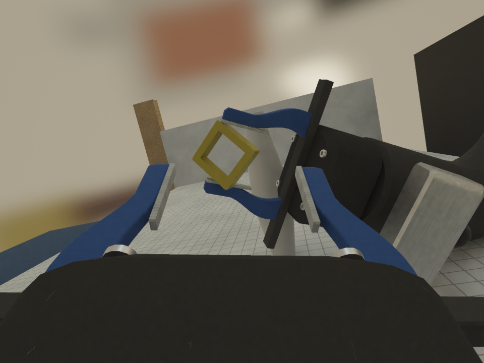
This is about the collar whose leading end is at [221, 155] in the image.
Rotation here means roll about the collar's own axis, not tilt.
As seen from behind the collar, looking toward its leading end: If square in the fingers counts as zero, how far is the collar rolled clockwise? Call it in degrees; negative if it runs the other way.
-20
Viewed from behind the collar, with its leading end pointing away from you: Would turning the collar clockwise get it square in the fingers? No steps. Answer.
Yes
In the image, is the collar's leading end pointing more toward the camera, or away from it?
Toward
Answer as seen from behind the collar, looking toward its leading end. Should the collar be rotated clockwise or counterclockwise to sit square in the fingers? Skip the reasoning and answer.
Clockwise
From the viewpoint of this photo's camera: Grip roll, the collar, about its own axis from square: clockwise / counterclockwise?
Clockwise
